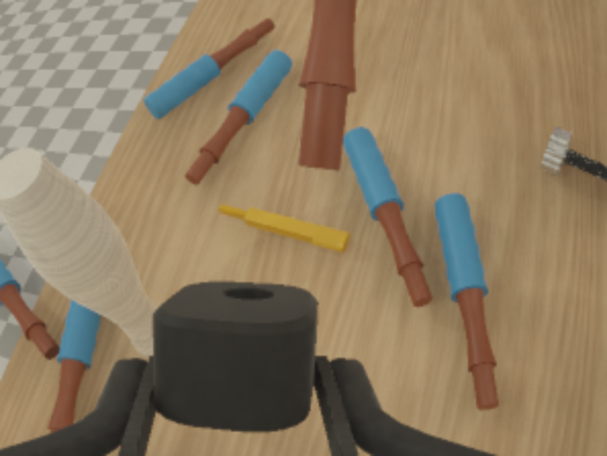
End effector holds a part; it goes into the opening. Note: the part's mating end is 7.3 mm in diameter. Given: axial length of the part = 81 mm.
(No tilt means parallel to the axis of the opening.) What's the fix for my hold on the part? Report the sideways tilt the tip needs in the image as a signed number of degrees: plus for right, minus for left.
5°
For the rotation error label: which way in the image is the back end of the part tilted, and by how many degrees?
Right, 5°
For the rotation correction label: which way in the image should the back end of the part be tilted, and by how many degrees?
Left, 5°
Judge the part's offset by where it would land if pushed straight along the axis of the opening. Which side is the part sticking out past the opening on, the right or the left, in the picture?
right
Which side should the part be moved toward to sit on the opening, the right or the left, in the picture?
left
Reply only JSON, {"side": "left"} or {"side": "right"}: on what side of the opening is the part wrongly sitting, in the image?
{"side": "right"}
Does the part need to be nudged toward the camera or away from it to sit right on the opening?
Toward it
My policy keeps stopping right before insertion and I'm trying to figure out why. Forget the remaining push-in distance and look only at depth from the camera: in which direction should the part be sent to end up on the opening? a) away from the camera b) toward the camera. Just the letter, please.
b
